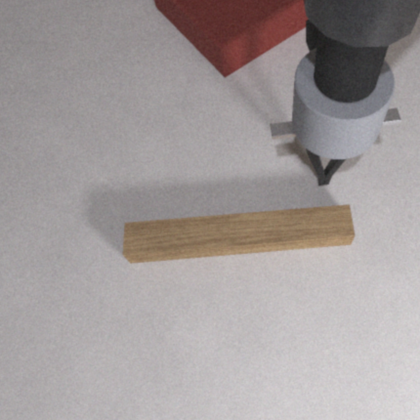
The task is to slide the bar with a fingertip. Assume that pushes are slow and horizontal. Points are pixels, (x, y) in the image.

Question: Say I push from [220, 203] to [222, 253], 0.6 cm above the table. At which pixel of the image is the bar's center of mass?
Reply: [240, 233]

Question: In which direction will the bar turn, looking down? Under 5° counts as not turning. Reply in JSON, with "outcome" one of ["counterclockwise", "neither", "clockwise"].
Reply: {"outcome": "counterclockwise"}
